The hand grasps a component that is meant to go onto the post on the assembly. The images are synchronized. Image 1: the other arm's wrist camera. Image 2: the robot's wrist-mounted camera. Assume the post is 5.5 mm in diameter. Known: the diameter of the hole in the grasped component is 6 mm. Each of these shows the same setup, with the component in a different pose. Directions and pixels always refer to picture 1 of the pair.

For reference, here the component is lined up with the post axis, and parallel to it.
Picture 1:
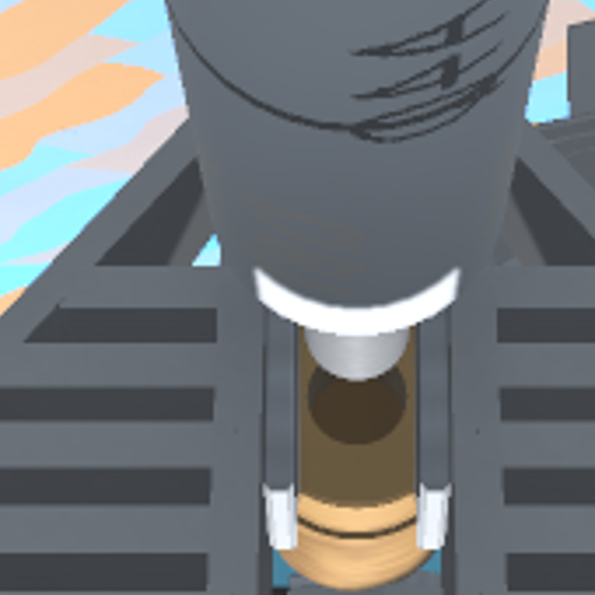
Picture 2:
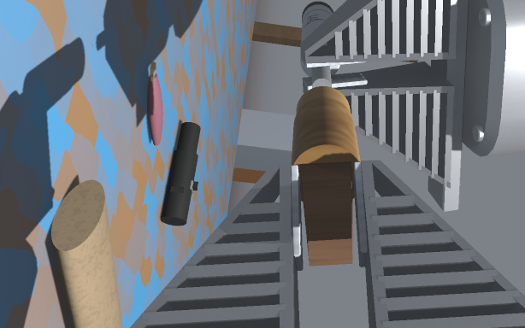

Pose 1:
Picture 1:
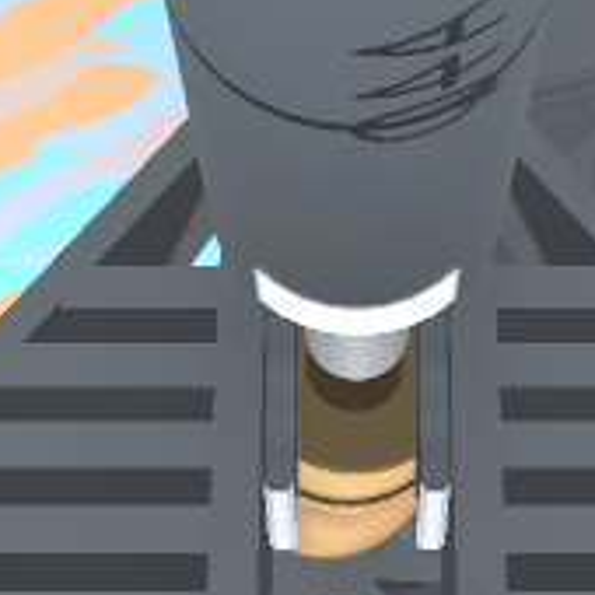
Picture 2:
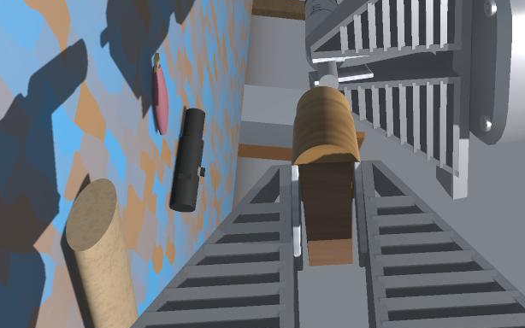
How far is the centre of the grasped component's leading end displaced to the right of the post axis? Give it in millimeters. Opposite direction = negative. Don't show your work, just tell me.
-0.1
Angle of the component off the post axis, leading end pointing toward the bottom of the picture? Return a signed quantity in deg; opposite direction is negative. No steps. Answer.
0.4
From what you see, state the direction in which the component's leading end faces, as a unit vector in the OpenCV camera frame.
[0.04, -0.25, -0.97]
